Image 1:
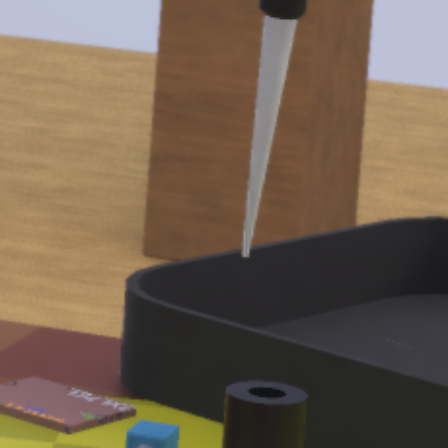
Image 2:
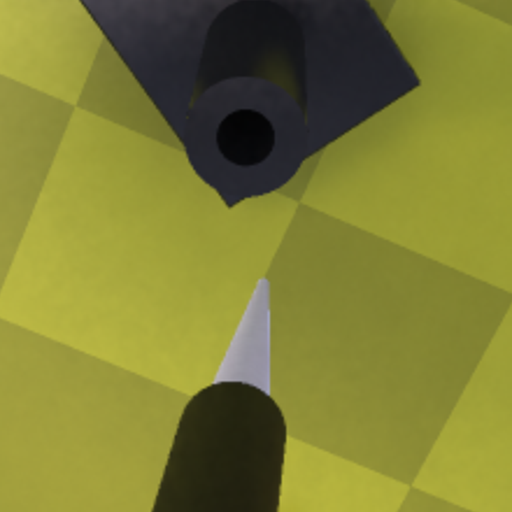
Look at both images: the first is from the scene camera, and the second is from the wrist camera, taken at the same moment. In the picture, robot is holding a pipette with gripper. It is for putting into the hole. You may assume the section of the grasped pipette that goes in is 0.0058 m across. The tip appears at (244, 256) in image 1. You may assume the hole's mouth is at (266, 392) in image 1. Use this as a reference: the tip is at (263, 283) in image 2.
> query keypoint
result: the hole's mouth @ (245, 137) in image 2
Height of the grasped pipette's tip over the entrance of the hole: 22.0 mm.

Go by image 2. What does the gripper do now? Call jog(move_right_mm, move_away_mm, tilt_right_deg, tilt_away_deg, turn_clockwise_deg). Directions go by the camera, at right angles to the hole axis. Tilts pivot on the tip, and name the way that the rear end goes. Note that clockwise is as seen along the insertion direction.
jog(-3.1, -9.4, 2, 6, 0)
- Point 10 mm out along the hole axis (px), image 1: (271, 336)
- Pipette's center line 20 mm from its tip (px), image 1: (261, 147)
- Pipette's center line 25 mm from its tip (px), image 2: (248, 354)
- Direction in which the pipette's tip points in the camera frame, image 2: [0.09, -0.29, 0.95]
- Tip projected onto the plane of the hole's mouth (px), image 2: (266, 217)
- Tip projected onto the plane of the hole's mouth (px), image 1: (235, 377)
